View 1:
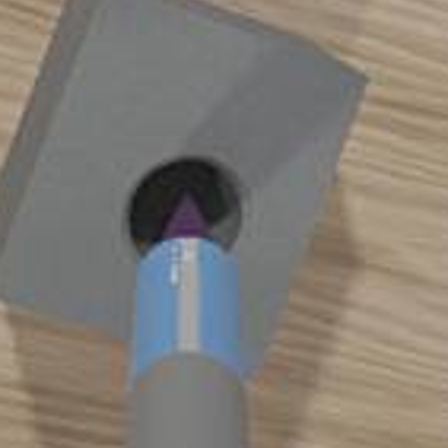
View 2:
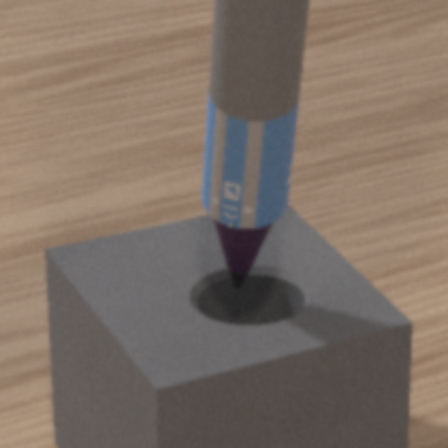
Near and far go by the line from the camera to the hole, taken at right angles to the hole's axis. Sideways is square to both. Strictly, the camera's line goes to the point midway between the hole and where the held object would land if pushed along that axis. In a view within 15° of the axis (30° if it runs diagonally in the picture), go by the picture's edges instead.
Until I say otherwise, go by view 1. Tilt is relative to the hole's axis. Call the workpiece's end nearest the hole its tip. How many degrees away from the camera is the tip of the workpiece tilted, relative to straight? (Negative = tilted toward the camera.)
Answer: -8°

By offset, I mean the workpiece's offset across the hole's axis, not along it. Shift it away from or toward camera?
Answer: Away

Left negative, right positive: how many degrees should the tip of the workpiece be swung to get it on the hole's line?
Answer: -16°
